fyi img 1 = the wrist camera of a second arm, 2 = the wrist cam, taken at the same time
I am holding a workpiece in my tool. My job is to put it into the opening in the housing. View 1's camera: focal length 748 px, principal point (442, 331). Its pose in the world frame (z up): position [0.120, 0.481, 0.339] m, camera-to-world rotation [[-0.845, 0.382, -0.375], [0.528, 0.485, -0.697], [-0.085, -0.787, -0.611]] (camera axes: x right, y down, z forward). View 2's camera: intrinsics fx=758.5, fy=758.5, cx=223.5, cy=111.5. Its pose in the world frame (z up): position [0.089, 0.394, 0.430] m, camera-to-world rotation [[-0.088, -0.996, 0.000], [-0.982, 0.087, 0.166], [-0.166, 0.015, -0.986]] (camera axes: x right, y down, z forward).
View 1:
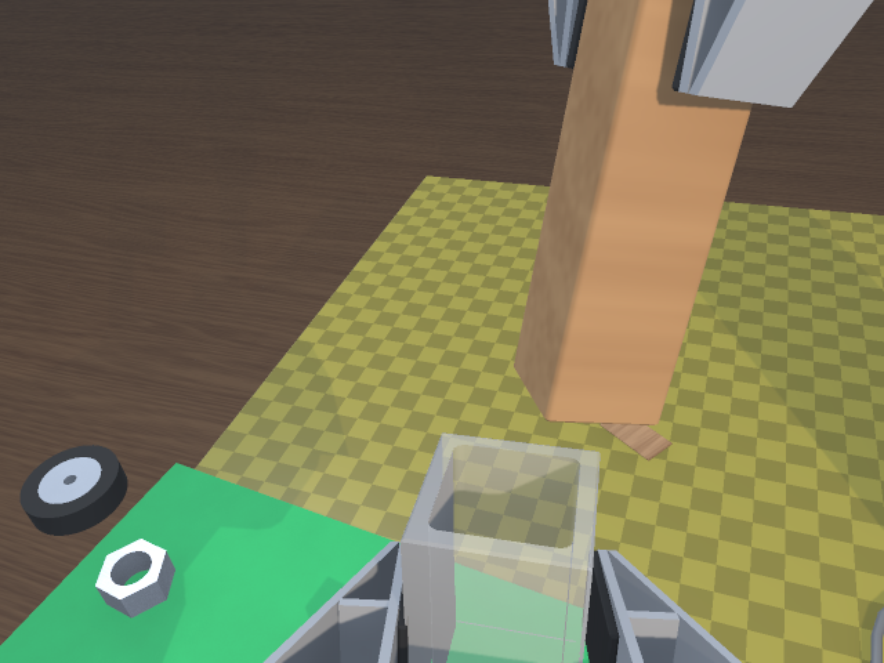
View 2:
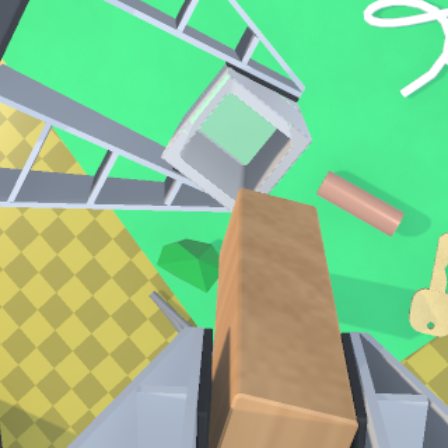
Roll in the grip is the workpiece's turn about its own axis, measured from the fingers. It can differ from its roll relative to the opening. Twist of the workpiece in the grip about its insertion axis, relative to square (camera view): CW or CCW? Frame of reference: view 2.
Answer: CW
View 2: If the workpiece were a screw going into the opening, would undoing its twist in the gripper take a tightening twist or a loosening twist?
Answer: It would take a loosening twist of 14.0 degrees.
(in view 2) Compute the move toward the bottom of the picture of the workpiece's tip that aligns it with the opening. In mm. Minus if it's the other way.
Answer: -17.6
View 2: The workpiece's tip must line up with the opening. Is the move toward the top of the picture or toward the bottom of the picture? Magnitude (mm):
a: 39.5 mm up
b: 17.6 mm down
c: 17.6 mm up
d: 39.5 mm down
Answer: c
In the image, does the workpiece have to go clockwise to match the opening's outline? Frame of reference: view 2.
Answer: Yes.
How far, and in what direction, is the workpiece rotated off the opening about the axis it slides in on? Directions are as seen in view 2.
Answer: 22.9 degrees counterclockwise
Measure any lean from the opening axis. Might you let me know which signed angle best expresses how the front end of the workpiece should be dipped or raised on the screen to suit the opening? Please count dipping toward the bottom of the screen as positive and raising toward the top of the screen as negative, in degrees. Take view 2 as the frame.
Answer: +10.4°
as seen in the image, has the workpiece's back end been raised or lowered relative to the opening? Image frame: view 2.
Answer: it's been lowered.
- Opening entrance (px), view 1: (508, 491)
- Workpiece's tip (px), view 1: (582, 395)
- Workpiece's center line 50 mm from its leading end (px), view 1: (663, 64)
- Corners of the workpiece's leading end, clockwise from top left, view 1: (514, 367), (611, 373), (656, 425), (546, 421)
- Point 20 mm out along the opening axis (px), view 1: (512, 374)
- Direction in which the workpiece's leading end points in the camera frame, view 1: [-0.15, 0.91, 0.38]
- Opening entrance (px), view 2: (236, 149)
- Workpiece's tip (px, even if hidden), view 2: (267, 231)
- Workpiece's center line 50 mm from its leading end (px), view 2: (275, 374)
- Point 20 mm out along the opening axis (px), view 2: (234, 168)
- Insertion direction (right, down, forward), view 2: [0.04, -0.16, 0.99]
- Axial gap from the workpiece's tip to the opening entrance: 7.4 mm
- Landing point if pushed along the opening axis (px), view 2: (267, 221)
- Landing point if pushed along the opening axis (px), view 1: (578, 433)
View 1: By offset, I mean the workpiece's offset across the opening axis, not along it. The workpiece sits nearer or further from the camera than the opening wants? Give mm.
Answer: Further, 16.1 mm.
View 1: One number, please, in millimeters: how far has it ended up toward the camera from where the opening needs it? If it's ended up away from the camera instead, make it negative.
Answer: -16.1 mm
